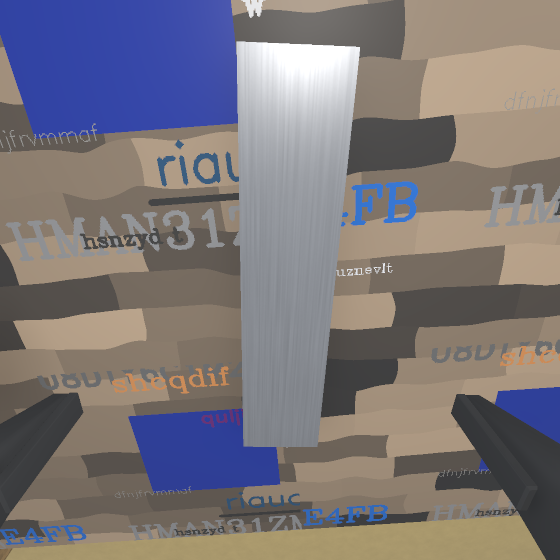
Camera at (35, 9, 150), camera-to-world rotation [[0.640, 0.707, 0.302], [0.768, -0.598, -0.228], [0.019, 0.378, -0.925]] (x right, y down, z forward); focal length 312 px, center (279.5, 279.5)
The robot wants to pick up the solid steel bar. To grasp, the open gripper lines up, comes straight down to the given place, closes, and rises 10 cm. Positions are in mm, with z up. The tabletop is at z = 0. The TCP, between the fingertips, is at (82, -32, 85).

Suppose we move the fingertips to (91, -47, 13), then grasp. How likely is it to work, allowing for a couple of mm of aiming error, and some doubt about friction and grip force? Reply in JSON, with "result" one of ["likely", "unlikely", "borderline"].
{"result": "borderline"}

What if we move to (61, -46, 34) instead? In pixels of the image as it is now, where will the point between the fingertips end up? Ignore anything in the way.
(212, 298)

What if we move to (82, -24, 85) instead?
(292, 389)

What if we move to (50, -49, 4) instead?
(202, 259)

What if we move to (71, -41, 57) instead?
(229, 338)

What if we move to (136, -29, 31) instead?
(348, 383)

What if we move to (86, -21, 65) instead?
(303, 349)

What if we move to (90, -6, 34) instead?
(332, 289)
